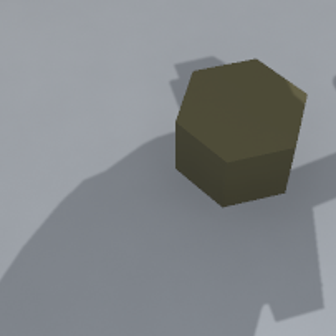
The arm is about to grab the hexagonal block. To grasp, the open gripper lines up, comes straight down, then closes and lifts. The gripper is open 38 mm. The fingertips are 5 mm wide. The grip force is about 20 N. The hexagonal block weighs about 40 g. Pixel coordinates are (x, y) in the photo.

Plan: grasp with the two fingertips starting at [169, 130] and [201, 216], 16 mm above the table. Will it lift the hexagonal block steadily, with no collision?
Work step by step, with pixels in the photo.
Way in: clear.
The fingers overlap it by 13 mm from their tips.
They only catch its edge, so the first finger pushes it aside.
Answer: No
